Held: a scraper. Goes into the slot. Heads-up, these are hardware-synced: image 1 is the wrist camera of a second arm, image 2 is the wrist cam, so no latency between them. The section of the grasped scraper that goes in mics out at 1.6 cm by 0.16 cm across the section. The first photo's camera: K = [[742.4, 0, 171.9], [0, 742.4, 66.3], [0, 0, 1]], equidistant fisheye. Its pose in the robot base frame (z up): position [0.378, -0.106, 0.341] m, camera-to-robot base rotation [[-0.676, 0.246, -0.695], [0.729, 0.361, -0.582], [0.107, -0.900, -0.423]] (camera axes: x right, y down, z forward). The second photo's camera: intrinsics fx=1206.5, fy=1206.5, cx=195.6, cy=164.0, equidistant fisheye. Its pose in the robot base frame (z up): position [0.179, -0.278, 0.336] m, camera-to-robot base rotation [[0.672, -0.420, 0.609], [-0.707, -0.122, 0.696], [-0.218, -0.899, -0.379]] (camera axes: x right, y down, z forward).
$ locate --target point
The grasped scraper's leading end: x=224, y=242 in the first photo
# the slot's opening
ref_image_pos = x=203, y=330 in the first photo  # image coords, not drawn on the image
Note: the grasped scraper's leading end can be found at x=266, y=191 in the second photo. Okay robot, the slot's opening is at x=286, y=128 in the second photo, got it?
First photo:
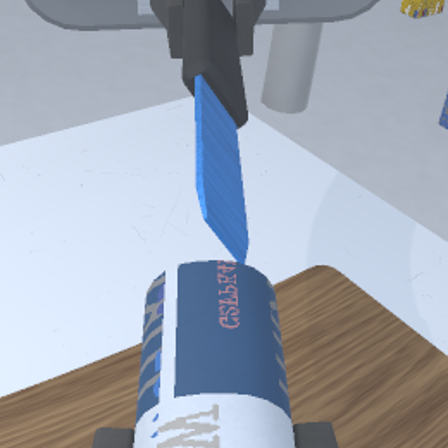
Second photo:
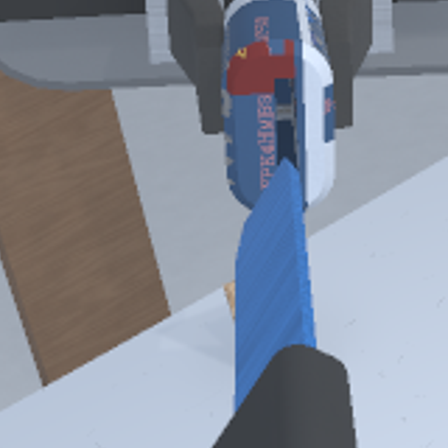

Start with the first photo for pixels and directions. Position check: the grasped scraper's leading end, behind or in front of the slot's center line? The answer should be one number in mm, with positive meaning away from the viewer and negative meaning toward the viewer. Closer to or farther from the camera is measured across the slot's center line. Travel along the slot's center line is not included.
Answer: 1
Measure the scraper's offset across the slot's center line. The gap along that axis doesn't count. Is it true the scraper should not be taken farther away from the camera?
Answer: Yes
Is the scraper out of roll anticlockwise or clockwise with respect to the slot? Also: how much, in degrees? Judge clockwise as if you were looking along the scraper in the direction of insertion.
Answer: 31° clockwise
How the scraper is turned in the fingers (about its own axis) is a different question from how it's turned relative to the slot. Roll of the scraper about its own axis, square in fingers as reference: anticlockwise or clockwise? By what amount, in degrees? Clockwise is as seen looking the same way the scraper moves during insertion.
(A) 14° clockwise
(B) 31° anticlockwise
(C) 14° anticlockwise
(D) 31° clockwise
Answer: D
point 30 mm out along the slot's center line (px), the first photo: x=201, y=214
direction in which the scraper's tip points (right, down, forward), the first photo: [-0.02, 0.40, -0.91]
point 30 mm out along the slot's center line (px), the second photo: x=294, y=210
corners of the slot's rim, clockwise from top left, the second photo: x=274, y=78, x=295, y=77, x=298, y=177, x=278, y=178
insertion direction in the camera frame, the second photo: [0.03, -0.42, 0.91]
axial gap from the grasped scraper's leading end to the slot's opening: 22 mm
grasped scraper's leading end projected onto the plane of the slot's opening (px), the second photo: x=263, y=133
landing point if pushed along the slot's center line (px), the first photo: x=229, y=332
